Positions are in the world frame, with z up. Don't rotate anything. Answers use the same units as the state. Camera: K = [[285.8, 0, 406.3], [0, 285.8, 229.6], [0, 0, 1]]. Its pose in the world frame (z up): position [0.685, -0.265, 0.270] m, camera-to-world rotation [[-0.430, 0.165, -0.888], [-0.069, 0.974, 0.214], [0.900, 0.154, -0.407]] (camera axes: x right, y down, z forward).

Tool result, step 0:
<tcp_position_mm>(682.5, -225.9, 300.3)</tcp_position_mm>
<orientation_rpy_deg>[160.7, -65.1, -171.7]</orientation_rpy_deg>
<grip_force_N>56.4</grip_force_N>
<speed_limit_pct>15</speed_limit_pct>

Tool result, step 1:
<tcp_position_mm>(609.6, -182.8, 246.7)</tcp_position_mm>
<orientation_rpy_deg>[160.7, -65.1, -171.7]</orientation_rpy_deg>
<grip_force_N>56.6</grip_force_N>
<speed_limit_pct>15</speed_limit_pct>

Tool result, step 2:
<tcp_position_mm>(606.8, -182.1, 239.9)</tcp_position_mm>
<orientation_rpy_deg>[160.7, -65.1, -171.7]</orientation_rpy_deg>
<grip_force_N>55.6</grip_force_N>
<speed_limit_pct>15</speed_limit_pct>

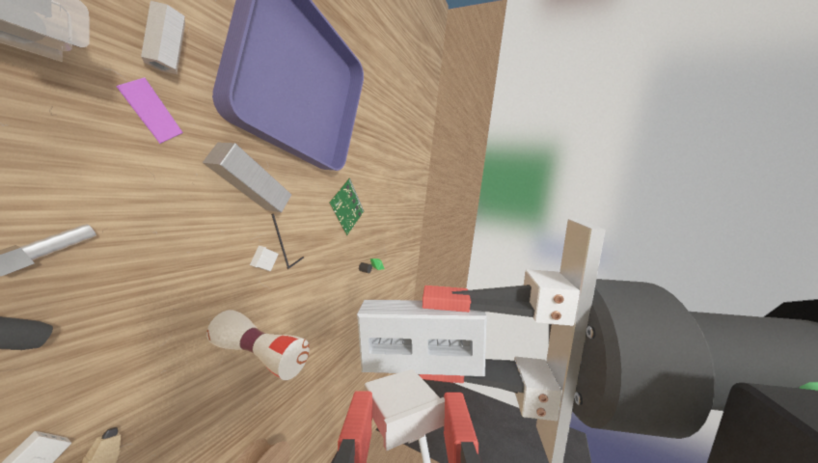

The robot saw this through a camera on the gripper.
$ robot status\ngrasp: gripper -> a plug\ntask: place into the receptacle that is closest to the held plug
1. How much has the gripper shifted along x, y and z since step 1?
(-2.8, 0.7, -6.8)
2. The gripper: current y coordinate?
-182.1
